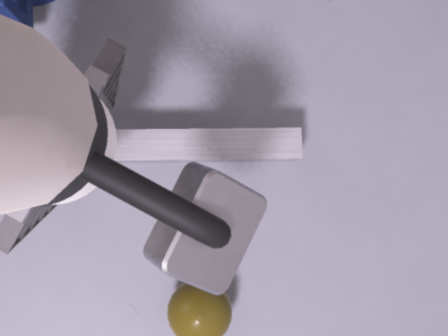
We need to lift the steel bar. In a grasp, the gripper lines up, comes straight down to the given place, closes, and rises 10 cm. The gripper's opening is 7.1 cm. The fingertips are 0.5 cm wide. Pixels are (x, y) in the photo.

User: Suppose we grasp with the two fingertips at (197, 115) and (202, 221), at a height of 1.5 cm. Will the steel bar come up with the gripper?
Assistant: Yes
